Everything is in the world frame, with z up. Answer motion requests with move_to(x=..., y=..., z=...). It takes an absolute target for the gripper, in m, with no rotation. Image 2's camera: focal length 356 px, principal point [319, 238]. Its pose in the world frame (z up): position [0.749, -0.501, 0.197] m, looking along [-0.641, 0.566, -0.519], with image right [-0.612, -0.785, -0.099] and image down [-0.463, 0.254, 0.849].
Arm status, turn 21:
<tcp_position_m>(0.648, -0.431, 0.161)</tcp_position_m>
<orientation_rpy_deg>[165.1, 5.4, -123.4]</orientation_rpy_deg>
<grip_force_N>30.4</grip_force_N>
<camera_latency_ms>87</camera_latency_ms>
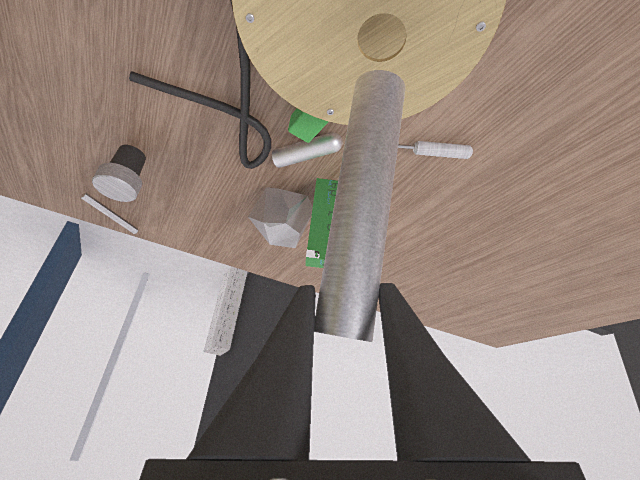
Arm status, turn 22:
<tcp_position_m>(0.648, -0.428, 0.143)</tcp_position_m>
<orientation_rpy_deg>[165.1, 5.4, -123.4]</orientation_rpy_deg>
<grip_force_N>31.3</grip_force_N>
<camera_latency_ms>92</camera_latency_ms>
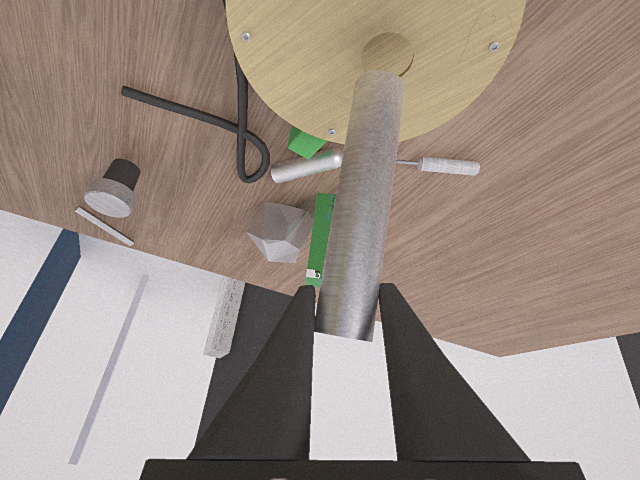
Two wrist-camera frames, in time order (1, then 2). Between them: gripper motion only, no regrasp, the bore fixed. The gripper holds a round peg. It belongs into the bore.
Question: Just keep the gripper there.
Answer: move_to(x=0.648, y=-0.428, z=0.143)
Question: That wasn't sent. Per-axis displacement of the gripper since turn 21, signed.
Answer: (0.000, 0.003, -0.018)
